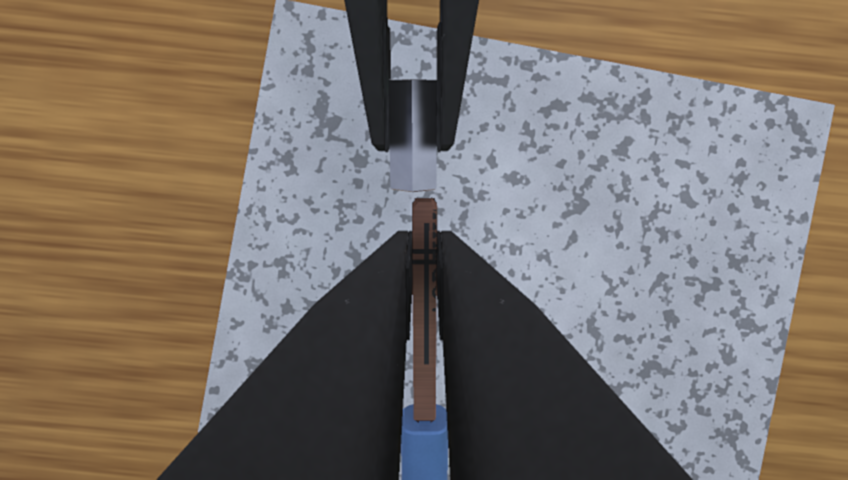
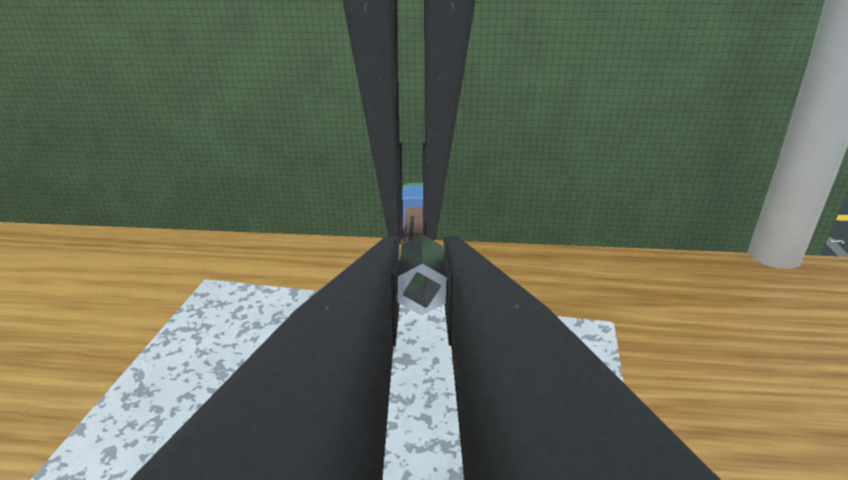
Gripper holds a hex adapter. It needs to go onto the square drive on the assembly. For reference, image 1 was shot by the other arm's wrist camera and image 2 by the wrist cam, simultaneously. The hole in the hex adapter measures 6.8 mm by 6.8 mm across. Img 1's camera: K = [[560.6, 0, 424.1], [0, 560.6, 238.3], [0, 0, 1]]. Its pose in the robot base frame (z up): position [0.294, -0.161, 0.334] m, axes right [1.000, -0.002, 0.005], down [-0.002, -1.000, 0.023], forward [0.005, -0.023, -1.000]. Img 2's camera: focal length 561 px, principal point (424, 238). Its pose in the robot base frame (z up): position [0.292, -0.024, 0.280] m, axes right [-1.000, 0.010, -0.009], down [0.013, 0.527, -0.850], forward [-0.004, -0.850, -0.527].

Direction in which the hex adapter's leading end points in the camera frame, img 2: [-0.01, -0.28, 0.96]
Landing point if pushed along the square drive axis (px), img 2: (421, 252)
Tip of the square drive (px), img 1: (424, 199)
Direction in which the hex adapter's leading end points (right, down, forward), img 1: [0.00, 0.96, 0.29]
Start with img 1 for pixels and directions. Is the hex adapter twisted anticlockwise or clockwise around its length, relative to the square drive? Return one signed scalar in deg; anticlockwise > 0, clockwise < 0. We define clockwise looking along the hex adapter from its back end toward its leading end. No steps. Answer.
-31
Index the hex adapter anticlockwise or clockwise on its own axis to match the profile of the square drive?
Anticlockwise
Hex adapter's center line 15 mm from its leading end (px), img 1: (413, 125)
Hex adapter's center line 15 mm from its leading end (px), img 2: (421, 274)
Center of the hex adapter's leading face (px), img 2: (421, 256)
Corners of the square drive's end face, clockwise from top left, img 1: (414, 197), (434, 197), (435, 202), (414, 202)
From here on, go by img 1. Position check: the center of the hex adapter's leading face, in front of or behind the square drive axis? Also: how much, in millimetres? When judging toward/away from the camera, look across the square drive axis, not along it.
1 mm in front
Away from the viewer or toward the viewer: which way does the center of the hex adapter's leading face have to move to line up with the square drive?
Away
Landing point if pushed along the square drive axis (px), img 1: (413, 201)
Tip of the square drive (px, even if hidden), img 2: (412, 257)
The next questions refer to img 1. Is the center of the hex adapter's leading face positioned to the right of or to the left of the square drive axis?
Left
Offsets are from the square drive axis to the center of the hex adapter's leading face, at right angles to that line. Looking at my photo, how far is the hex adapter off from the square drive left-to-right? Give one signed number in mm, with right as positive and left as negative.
-3 mm
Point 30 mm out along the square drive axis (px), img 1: (424, 75)
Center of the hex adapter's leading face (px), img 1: (413, 187)
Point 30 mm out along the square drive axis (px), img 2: (410, 290)
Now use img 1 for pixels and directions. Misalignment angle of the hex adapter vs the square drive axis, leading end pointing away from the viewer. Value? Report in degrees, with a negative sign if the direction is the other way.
-3
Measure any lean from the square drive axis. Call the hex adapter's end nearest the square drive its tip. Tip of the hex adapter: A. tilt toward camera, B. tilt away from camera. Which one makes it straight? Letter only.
B
